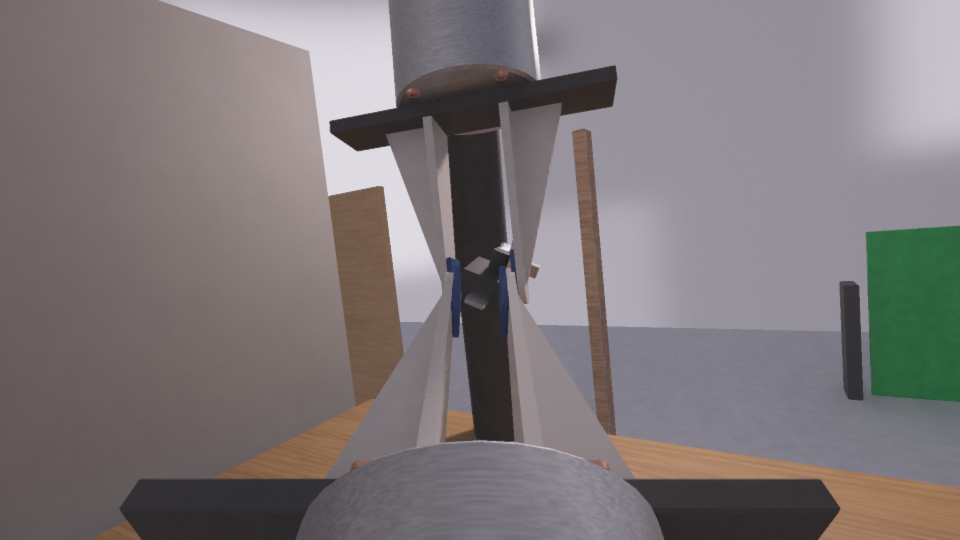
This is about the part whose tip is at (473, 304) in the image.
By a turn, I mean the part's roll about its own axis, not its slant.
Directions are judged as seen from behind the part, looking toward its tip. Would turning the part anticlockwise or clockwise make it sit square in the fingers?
clockwise
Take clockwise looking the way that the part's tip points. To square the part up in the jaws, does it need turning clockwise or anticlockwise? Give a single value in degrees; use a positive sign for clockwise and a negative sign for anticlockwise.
27
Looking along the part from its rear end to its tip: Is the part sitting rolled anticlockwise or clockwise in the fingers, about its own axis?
anticlockwise
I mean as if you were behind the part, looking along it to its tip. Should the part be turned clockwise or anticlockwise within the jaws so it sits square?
clockwise
